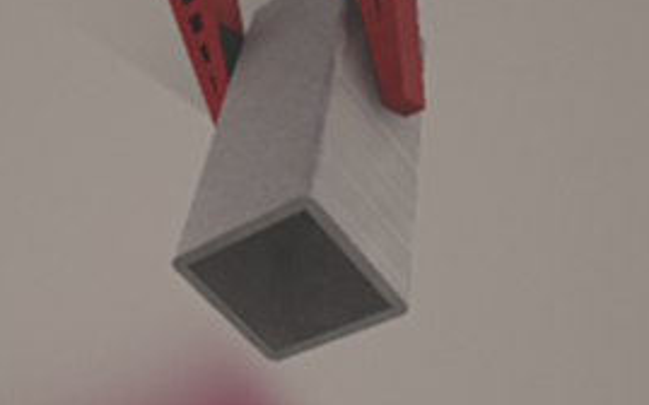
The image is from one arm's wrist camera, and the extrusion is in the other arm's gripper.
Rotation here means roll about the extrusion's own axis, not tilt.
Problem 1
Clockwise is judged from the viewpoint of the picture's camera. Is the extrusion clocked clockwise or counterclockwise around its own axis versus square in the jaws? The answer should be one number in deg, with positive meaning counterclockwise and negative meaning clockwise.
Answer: 4
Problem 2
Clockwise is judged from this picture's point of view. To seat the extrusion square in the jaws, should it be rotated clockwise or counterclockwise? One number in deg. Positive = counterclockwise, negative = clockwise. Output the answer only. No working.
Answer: -4
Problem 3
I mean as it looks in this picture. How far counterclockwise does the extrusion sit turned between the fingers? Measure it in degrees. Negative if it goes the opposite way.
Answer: 4
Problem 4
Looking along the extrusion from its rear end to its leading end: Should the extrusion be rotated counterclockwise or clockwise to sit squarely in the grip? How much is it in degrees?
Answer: counterclockwise, 4°
